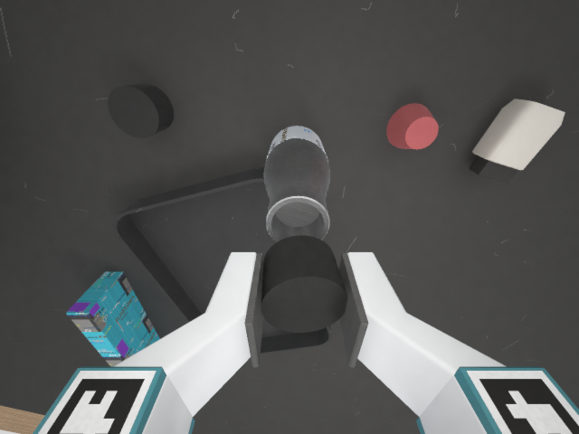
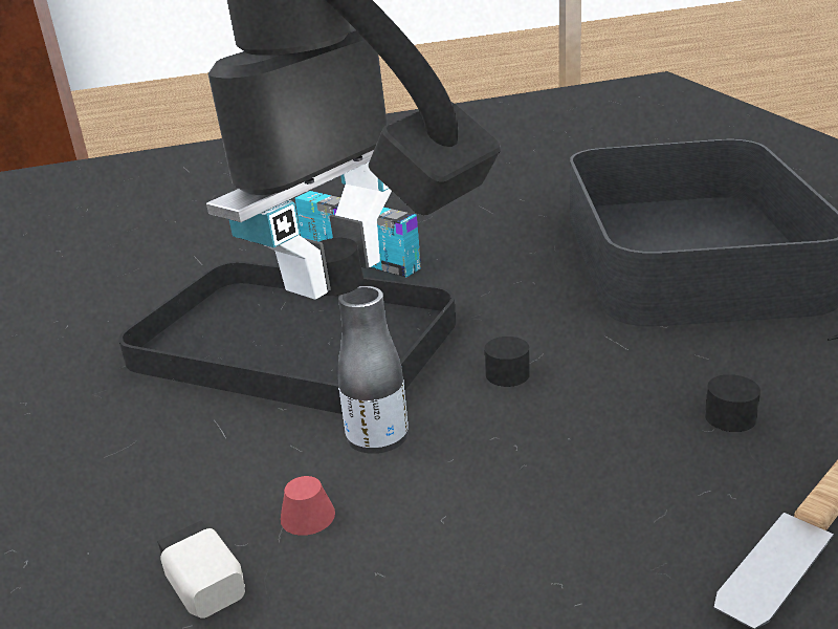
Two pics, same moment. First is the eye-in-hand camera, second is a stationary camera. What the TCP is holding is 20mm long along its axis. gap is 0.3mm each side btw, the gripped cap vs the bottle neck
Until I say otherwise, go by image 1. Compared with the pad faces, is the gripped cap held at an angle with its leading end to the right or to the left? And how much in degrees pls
3 deg left
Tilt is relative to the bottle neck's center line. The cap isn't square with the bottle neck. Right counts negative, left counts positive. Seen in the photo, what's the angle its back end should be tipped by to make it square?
5°
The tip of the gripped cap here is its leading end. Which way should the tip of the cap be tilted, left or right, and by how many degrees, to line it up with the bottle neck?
Right, 5 degrees
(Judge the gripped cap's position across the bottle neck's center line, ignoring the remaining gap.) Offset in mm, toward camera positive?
-15.0 mm
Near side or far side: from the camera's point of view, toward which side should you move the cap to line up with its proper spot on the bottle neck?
Near side
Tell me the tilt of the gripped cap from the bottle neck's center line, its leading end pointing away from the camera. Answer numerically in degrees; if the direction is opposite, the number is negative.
0
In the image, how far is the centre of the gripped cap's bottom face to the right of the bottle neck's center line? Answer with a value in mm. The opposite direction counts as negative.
0.2
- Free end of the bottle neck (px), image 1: [297, 225]
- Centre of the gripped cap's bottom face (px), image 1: [299, 263]
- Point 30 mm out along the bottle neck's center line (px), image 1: [298, 290]
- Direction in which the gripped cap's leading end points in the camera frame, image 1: [-0.06, -0.54, 0.84]
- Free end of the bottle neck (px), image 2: [360, 295]
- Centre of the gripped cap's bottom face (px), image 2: [338, 282]
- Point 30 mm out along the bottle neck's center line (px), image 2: [354, 243]
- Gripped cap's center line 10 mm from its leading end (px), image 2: [334, 266]
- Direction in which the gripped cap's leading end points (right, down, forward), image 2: [0.13, 0.84, 0.52]
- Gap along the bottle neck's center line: 4.0 mm
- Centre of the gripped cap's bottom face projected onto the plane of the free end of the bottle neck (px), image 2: [339, 289]
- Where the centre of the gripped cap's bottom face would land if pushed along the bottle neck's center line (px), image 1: [298, 256]
